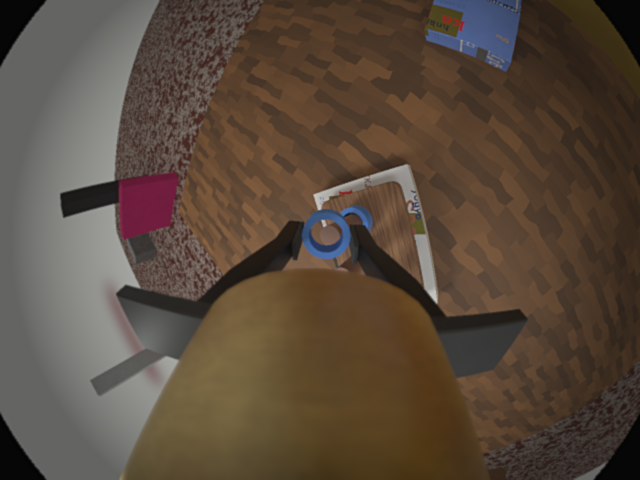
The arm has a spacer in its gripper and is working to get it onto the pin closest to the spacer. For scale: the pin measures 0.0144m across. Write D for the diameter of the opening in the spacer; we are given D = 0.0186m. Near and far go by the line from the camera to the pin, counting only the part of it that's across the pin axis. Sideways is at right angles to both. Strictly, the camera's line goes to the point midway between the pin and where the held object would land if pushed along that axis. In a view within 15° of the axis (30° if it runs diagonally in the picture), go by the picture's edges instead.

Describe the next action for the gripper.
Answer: Tilt the spacer's tail end 13° up in the image and 24° away from the camera, pivoting on its leading end. Shift the spacer 4 mm down in the image and 6 mm away from the camera. Then guide it straight on.

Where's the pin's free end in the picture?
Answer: (329, 236)

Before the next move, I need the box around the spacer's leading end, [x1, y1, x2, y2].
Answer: [304, 208, 348, 251]

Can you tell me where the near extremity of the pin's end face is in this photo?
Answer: (338, 231)

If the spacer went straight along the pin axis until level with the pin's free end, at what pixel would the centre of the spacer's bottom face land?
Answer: (333, 226)
